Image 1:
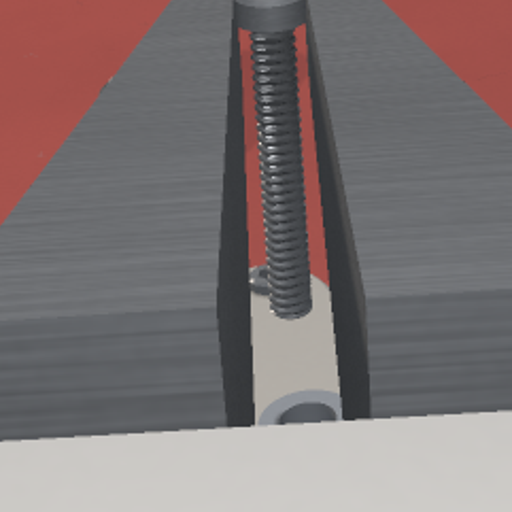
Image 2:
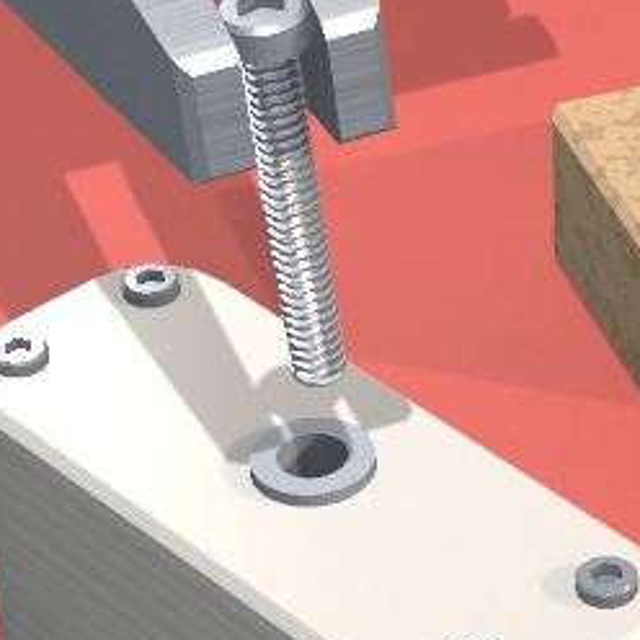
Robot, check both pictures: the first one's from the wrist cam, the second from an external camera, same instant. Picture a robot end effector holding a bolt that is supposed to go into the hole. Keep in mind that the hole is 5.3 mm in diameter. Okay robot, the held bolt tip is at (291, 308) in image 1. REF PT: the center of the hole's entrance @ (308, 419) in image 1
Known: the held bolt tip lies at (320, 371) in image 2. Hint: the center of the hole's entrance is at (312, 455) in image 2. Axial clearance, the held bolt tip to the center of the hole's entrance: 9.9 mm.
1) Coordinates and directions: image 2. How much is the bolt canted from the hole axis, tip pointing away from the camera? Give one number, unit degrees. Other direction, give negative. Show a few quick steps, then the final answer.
If it were straight, the bolt would be seen about 53° from end-on
It's seen about 52° from end-on
Its top leans 53 - 52 = 1° nearer to the camera, so its tip points further from the camera
=> 1
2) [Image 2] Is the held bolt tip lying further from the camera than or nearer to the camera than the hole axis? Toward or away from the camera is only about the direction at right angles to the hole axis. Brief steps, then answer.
Image 2: tip at (320, 371), hole at (312, 455)
Image 1: tip at (291, 308), hole at (308, 419)
Let g be the gap along the axis, d the offset away from image 2's camera, and s the offset to the right in image 2
s ≈ 1.0 mm
In image 2 it looks 5.9 mm out along the axis: 0.78 g + 0.62 d = 5.9
In image 1 it looks 9.9 mm out along the axis: 0.81 g - 0.56 d + 0.18 s = 9.9
Solving: g = 9.9 mm, d = -3.0 mm
=> Nearer
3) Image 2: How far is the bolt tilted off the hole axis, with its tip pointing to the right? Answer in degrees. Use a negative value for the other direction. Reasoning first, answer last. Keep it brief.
Tip at (320, 371)
30 mm back along its center line: (262, 17)
If it were straight, that would be at (290, 9)
The difference has a component of 28.5 px to the left
At about 15.42 px/mm, that's 28.5 / 15.42 = 1.8 mm
Its top leans asin(1.8 / 30) = 3° that way, so its tip points to the right
=> 3
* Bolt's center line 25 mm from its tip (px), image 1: (273, 55)
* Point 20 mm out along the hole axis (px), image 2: (293, 232)
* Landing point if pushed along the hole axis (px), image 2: (328, 479)
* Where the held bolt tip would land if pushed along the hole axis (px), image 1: (304, 399)
